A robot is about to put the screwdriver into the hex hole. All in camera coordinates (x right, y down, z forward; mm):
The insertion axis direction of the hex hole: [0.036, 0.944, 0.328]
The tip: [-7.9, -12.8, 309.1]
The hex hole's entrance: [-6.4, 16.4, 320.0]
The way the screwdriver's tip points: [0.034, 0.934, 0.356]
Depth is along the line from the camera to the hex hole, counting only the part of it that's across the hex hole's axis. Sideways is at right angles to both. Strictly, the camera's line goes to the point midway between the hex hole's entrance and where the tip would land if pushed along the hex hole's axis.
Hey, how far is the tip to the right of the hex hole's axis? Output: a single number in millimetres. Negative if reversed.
0

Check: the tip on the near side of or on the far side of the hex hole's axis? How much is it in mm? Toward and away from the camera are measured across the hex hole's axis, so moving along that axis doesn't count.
Near side, 1 mm

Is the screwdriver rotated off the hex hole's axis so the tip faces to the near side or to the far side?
Far side
